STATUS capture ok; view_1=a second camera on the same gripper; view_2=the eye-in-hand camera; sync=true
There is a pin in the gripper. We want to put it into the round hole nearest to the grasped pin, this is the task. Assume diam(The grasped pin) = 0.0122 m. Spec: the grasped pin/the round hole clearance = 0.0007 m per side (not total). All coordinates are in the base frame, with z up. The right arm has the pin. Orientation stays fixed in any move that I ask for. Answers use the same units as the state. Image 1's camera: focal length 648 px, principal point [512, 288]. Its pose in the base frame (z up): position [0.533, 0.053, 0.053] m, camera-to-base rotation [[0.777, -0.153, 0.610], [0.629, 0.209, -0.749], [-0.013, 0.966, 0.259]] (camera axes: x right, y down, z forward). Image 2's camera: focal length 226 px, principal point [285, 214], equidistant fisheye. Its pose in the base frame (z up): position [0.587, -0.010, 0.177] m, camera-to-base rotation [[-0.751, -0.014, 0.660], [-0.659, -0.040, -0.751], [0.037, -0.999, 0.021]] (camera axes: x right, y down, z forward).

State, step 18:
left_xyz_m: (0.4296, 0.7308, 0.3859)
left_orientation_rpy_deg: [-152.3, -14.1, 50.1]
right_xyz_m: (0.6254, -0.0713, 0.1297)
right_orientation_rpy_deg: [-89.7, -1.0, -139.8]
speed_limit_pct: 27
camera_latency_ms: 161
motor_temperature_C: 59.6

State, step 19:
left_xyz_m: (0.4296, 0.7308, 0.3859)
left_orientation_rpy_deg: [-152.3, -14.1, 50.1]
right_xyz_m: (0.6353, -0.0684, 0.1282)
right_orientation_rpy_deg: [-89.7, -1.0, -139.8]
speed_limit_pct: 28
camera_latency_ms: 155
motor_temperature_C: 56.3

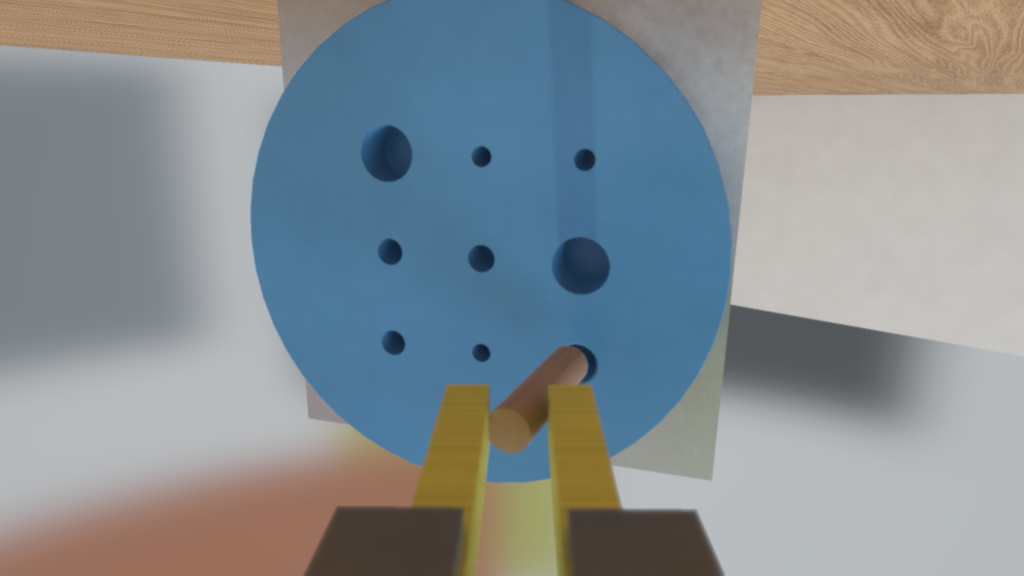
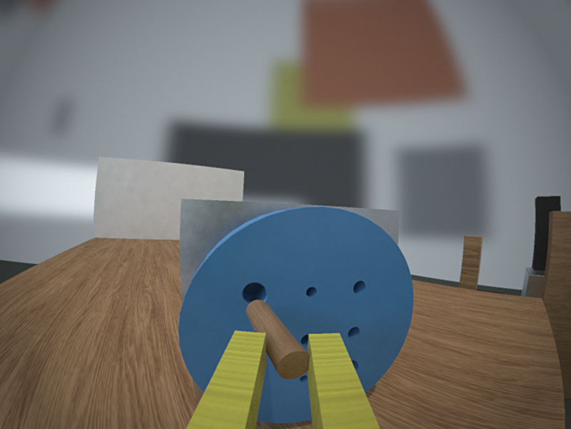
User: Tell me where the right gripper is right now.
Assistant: (0.6353, -0.0684, 0.1282)

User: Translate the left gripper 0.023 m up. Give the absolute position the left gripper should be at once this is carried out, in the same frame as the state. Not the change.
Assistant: (0.4296, 0.7308, 0.4089)

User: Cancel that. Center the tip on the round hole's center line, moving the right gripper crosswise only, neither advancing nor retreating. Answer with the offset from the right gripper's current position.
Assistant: (0.0001, 0.0001, 0.0047)
